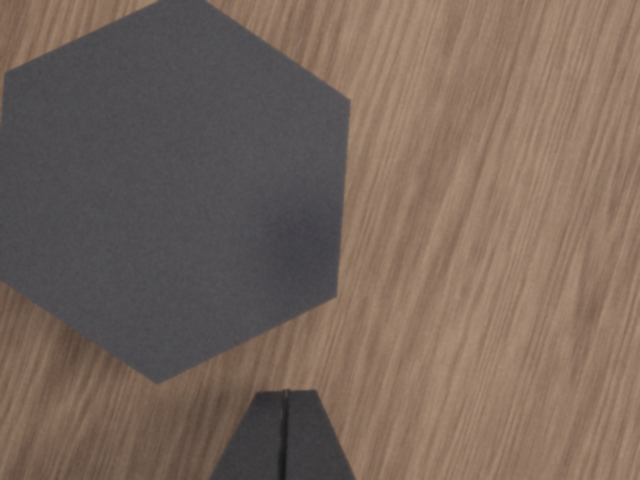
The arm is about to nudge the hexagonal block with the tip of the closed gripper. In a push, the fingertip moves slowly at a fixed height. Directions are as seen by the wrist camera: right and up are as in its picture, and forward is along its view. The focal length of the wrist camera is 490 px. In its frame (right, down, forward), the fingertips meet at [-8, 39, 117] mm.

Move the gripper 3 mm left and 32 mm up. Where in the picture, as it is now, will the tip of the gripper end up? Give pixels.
[274, 268]

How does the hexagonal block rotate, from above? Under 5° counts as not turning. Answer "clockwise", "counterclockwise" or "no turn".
counterclockwise

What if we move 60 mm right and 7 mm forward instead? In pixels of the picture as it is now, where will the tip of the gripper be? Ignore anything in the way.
[527, 395]

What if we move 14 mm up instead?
[287, 348]

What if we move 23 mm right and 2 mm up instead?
[384, 394]

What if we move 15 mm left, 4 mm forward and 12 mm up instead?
[227, 352]

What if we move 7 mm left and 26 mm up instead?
[258, 295]
